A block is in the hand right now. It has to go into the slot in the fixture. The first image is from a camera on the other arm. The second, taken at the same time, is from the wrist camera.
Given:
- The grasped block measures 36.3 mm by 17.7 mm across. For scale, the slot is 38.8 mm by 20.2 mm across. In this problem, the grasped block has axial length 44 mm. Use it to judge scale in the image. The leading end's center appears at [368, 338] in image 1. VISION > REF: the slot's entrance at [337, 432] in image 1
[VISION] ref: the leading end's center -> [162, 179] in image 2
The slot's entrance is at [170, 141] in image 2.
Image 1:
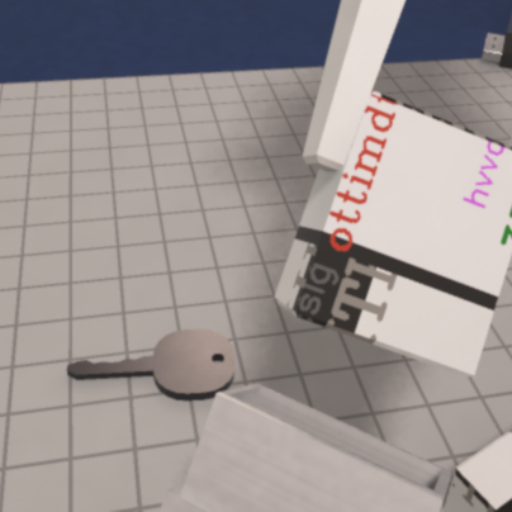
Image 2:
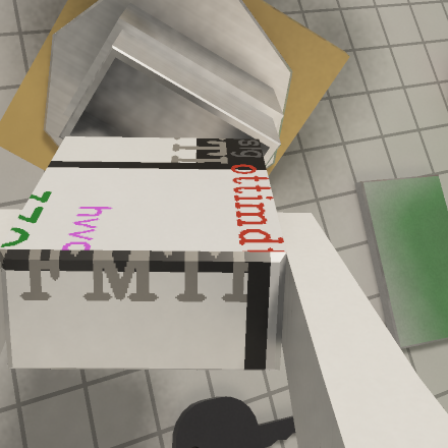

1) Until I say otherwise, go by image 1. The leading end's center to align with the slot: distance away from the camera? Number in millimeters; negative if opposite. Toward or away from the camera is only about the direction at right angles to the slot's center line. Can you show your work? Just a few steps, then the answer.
Image 1: leading end at [368, 338], slot at [337, 432]
Image 2: leading end at [162, 179], slot at [170, 141]
Let g be the gap along the axis, d the offset away from image 1's camera, and s the offset to the right in image 1
s ≈ 0.1 mm
In image 1 it looks 18.0 mm out along the axis: 0.98 g + 0.19 d = 18.0
In image 2 it looks 7.5 mm out along the axis: 0.35 g + 0.91 d - 0.24 s = 7.5
Solving: g = 18.1 mm, d = 1.3 mm
So: -1.3
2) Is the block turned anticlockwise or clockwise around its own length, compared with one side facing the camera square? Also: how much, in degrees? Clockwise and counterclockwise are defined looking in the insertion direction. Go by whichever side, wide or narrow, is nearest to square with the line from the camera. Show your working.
Across its leading end, its midline runs from [286, 309] to [447, 366]
Square to the camera, that would run from [285, 306] to [456, 373]
So it's rolled about 22° anticlockwise
So: Anticlockwise, 22°
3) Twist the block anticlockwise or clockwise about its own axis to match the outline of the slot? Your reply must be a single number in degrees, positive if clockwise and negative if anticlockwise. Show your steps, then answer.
Across its leading end, its midline runs from [286, 309] to [447, 366]
Matched to the slot, that would run from [287, 306] to [456, 374]
So it's rolled about 30° anticlockwise
So: 30
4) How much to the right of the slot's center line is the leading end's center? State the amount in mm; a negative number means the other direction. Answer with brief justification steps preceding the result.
Leading end at [368, 338], slot at [337, 432]
Gap along the axis ≈ 18.1 mm
Pushed straight in, it lands at [338, 430]
Its miss has a component of 0.4 px to the right
Scale that way ≈ 5.46 px/mm
Offset = 0.4 / 5.46 = 0.1 mm
So: 0.1
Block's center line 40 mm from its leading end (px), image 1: [431, 146]
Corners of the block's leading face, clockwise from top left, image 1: [277, 303], [430, 357], [466, 377], [297, 317]
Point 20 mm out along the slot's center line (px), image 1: [371, 329]
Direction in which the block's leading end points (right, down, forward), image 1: [-0.34, 0.93, -0.14]
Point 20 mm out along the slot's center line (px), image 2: [165, 177]
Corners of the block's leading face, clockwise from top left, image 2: [71, 139], [253, 141], [250, 218], [74, 216]
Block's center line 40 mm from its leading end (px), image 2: [146, 297]
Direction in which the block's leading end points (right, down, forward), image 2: [-0.01, -0.27, 0.96]
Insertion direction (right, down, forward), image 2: [-0.01, -0.27, 0.96]
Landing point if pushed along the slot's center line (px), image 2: [167, 146]
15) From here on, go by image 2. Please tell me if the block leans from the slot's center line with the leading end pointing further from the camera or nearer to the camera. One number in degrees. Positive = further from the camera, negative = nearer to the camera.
0
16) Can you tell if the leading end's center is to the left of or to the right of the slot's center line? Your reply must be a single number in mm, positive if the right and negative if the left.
-0.4
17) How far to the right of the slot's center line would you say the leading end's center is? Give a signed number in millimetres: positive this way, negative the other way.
-0.4
